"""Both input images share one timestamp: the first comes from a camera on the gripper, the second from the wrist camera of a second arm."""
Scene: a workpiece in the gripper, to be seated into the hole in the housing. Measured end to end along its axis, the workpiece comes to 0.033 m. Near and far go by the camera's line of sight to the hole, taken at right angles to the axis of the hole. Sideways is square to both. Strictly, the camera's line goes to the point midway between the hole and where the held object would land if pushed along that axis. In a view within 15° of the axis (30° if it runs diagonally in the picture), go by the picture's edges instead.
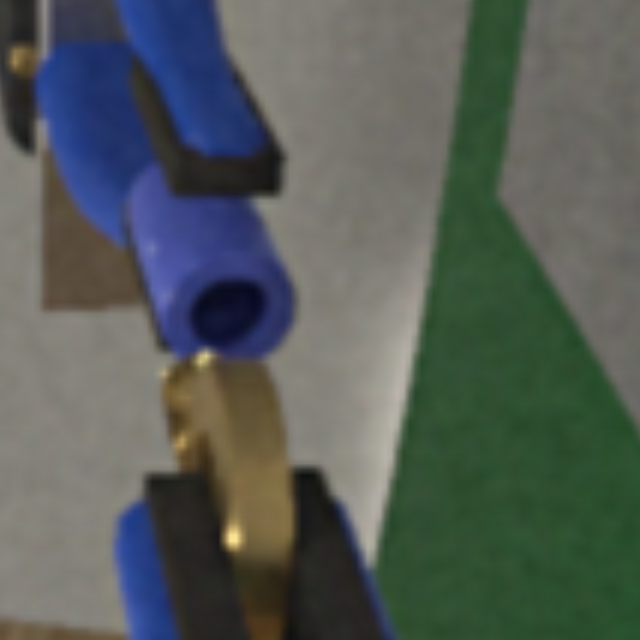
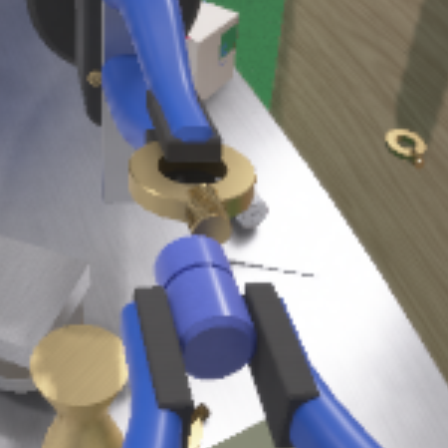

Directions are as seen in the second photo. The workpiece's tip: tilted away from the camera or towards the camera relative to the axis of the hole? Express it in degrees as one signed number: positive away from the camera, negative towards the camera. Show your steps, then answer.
Tip at (212, 232)
20 mm back along its center line: (191, 176)
If it were straight, that would be at (191, 180)
The difference has a component of 3.1 px towards the camera
At about 4.18 px/mm, that's 3.1 / 4.18 = 0.7 mm
Its tail end leans asin(0.7 / 20) = 2° that way, so its tip points away from the camera
So: +2
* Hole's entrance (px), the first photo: (230, 313)
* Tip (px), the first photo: (200, 385)
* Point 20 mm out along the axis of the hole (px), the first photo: (274, 432)
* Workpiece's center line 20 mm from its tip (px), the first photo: (231, 515)
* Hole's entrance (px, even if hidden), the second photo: (190, 265)
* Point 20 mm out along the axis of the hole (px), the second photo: (171, 208)
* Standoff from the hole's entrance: 5.2 mm
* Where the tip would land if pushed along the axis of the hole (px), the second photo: (218, 248)
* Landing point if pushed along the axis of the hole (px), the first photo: (191, 356)
